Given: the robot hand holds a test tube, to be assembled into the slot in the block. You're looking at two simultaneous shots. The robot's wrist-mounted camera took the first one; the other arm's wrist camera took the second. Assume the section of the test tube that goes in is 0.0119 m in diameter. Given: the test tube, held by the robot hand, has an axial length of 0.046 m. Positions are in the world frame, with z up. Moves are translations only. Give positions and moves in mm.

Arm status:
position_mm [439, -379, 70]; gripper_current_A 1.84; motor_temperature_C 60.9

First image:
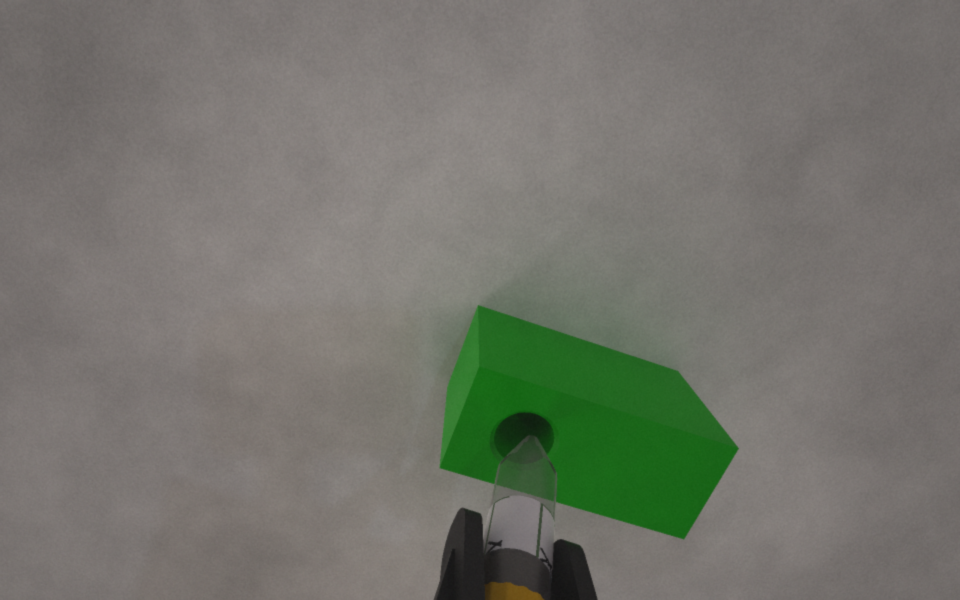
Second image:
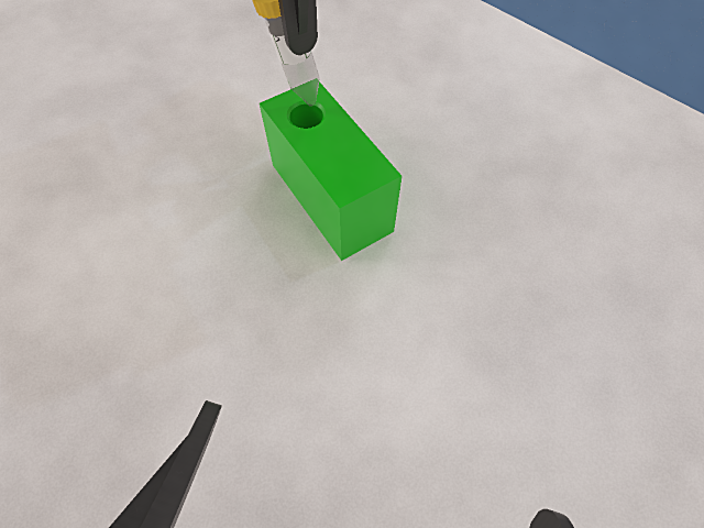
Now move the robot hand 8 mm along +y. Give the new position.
[439, -371, 70]
